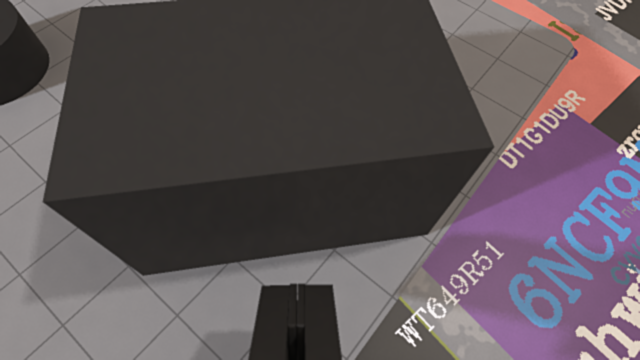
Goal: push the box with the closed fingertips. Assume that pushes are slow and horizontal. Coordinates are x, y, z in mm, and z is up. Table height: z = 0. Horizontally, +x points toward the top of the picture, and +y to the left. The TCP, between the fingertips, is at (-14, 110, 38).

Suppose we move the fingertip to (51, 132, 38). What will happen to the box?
It slides, and turns clockwise by about 15° (seen from above).

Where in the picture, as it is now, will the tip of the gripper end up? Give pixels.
(247, 144)
